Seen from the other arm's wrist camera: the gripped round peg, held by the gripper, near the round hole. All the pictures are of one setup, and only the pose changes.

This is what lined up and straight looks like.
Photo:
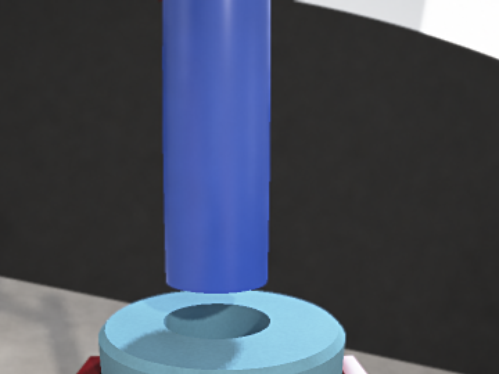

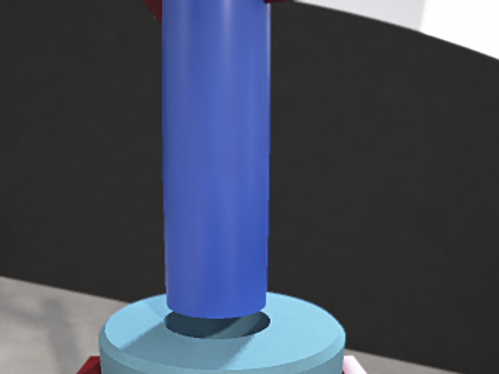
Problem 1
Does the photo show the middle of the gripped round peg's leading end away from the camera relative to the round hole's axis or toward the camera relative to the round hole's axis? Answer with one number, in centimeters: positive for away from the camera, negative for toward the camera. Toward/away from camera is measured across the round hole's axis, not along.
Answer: 0.0

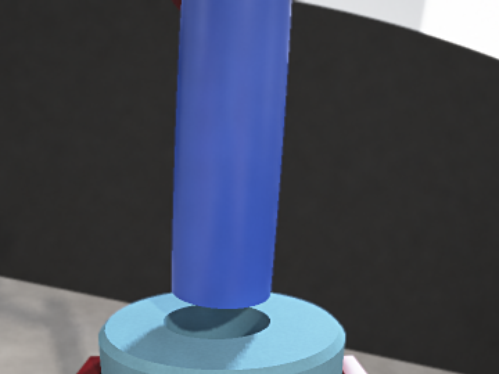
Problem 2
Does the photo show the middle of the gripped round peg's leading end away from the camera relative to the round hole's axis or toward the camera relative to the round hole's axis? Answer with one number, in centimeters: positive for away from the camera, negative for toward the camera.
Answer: 0.2

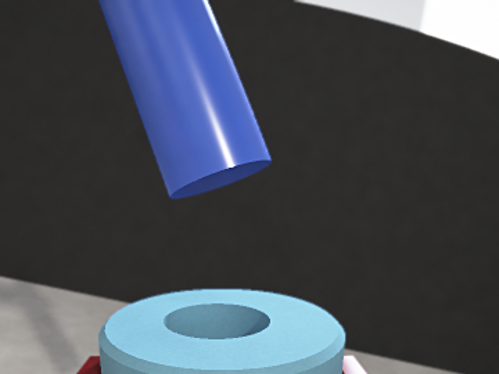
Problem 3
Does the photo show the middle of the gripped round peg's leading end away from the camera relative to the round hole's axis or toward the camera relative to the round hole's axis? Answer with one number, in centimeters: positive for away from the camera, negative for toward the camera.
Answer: -0.2

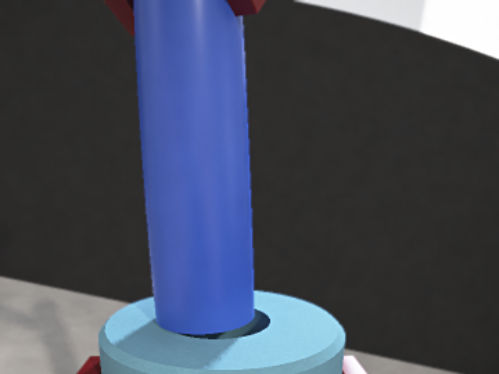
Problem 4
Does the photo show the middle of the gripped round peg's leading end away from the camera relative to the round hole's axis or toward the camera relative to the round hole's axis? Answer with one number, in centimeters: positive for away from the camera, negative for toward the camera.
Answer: 0.0

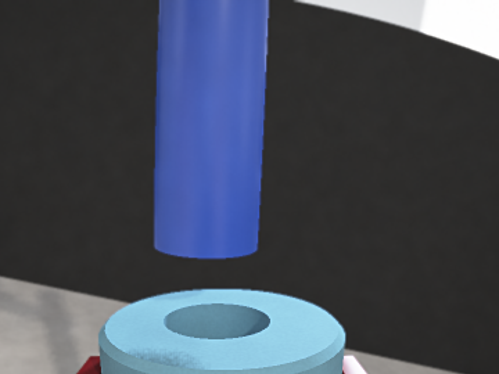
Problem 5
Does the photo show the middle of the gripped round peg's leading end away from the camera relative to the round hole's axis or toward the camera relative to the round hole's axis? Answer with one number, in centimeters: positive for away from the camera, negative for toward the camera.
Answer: 0.0
